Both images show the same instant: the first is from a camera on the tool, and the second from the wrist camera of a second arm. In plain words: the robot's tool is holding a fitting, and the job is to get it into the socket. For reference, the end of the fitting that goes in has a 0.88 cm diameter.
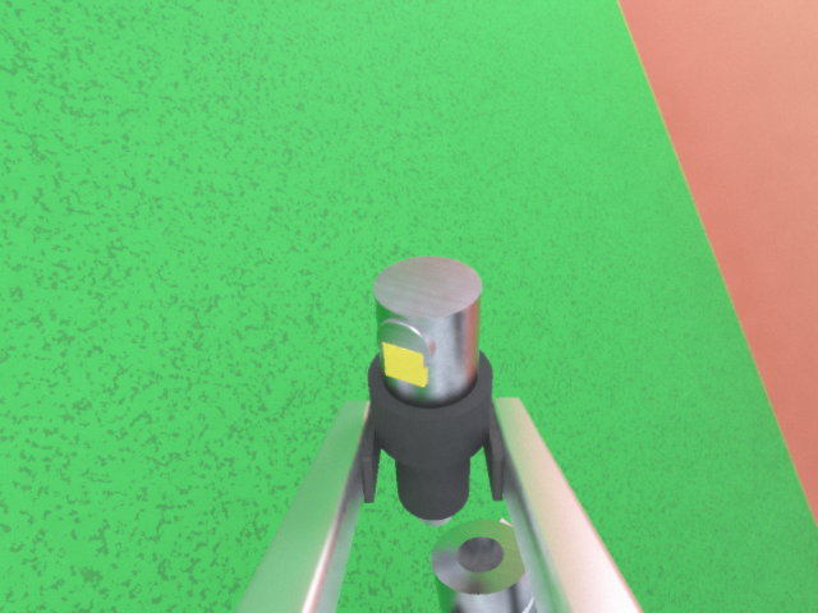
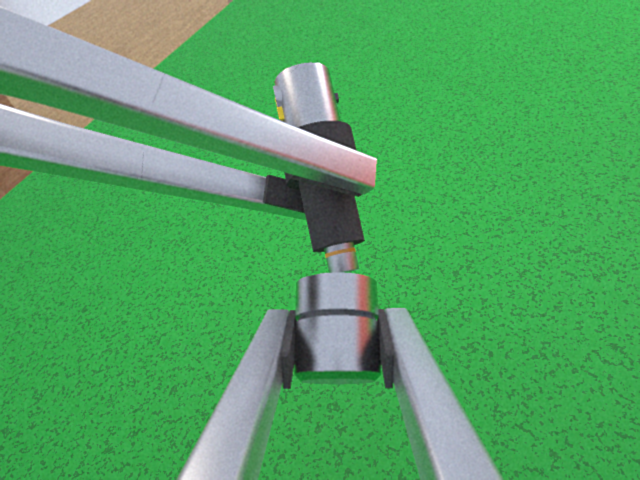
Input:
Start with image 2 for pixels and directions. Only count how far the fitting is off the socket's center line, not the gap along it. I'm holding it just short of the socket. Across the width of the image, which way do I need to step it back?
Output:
To the left.
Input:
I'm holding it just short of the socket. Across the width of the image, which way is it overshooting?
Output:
To the right.
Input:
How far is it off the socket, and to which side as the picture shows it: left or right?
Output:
2.3 mm to the right
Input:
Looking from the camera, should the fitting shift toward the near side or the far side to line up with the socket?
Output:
Near side
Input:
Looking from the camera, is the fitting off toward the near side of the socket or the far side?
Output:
Far side
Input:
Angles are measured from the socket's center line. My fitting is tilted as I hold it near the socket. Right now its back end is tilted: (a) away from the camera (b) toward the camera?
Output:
b
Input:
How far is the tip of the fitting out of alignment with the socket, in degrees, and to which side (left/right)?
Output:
11 degrees, right
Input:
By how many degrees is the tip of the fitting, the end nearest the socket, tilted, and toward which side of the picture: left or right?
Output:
11° to the right
